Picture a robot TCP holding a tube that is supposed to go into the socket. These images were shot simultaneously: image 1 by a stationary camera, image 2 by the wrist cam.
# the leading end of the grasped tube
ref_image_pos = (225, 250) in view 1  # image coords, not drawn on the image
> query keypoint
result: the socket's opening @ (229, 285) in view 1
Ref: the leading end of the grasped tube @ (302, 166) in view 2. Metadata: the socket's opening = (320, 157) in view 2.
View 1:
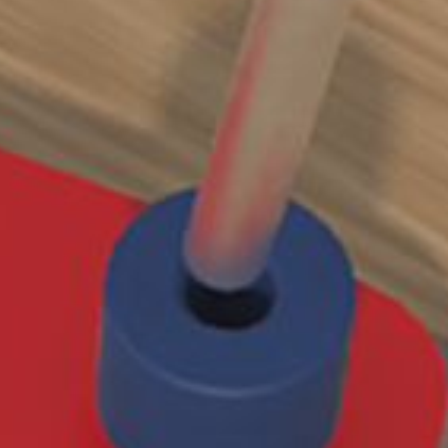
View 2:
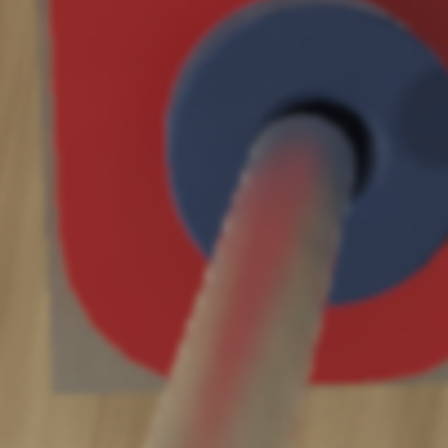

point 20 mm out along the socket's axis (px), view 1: (246, 134)
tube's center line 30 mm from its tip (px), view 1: (282, 70)
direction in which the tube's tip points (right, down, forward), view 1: [-0.09, 0.37, 0.92]
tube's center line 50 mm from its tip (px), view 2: (229, 415)
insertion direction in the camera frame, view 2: [0.08, -0.10, 0.99]
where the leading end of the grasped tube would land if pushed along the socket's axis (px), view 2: (297, 155)
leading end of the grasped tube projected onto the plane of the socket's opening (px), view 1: (220, 299)
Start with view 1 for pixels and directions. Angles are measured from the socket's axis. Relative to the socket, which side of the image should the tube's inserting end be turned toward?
Right
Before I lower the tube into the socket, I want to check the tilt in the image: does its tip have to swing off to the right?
Yes
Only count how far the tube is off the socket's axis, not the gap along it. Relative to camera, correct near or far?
Far
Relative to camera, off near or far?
Near
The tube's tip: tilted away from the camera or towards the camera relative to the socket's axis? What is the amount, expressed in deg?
away, 8.6°
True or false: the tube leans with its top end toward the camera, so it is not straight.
True
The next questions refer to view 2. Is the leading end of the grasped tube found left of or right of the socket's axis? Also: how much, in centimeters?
left, 0.1 cm
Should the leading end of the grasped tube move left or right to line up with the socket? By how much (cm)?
right, 0.1 cm
